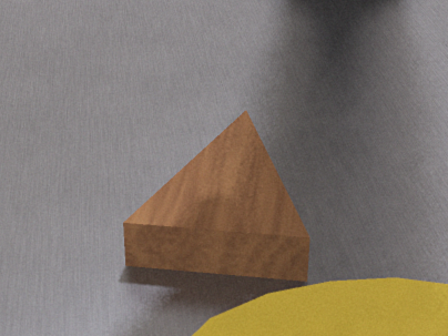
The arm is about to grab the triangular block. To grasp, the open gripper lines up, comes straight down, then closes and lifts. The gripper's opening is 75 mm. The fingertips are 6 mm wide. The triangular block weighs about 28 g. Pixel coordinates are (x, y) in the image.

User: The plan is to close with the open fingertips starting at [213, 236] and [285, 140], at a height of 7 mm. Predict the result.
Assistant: A finger hits the triangular block on the way in.
